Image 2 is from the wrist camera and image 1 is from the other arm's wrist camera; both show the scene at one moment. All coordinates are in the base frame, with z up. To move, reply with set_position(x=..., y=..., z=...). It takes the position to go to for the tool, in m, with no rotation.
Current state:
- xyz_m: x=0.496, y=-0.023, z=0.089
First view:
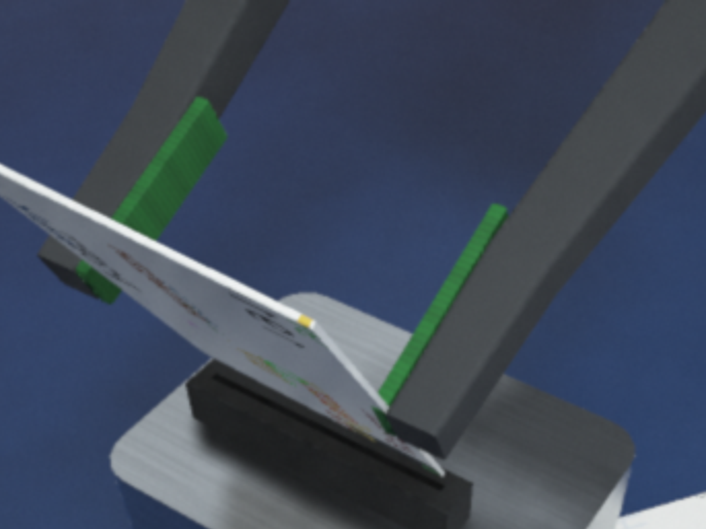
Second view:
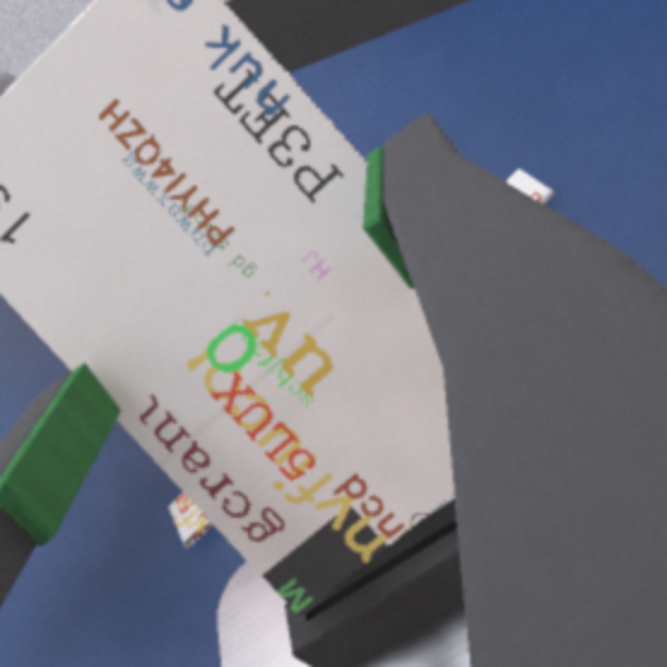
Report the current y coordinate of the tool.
-0.023 m

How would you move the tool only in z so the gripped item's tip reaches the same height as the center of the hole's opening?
set_position(x=0.496, y=-0.023, z=0.084)
